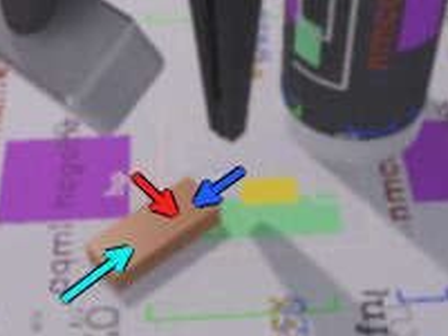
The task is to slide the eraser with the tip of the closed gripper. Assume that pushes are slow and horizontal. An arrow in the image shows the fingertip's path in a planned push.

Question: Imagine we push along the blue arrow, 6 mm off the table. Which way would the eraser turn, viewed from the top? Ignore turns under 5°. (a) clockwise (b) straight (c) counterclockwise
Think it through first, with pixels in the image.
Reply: The push goes from [240, 171] to [198, 201].
In the image, it goes mostly left.
The center of mass is at [155, 232].
The push's line passes through the center of mass.
Pushing left, through the center of mass, slides it with almost no turn.
Answer: b
